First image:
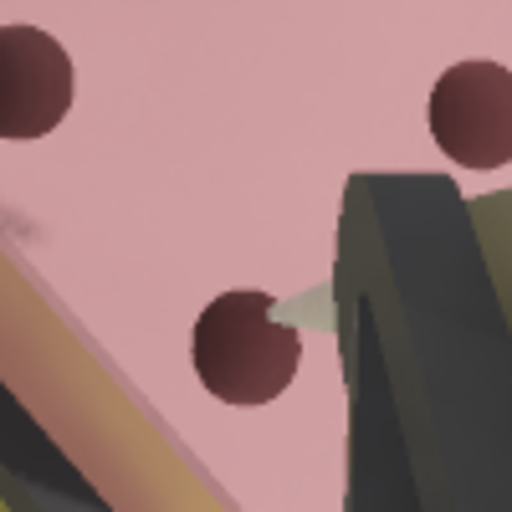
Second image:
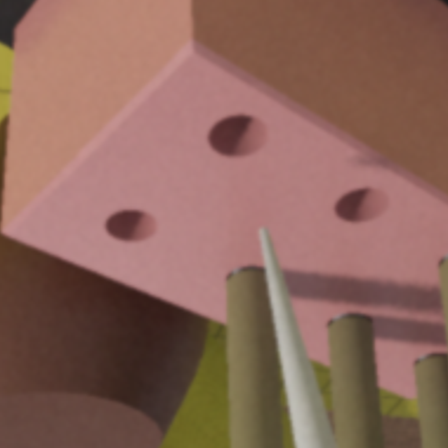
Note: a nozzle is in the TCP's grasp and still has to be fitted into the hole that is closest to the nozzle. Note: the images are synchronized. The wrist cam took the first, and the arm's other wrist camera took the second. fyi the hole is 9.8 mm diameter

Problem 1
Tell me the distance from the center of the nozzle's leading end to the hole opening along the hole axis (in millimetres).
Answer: 15.8 mm
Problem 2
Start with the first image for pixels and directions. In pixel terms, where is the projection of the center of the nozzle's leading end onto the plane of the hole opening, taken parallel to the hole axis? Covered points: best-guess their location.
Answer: [209, 305]
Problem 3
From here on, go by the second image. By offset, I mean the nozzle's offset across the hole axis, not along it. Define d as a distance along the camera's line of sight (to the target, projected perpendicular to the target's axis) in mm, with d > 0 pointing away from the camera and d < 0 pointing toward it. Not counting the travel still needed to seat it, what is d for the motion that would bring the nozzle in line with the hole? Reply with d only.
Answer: -3.3
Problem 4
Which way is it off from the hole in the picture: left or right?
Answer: Right
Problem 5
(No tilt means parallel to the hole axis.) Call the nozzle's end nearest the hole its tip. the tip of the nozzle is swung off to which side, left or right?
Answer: left
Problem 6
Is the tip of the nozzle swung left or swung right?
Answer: It's swung left.
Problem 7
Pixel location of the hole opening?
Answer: [238, 136]
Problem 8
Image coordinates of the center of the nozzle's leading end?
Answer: [263, 229]
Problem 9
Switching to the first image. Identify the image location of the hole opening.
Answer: [246, 347]
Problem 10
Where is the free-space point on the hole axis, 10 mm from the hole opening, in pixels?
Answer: [288, 354]
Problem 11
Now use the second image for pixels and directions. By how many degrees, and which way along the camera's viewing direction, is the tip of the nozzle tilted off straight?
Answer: 3.3° toward the camera
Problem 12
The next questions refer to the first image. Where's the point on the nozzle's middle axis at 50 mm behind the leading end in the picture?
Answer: [448, 292]
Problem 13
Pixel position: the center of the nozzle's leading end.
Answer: [276, 313]
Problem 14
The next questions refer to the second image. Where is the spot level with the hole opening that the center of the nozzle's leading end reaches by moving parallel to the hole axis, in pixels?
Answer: [259, 148]
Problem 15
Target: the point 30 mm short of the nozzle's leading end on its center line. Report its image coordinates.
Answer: [305, 403]
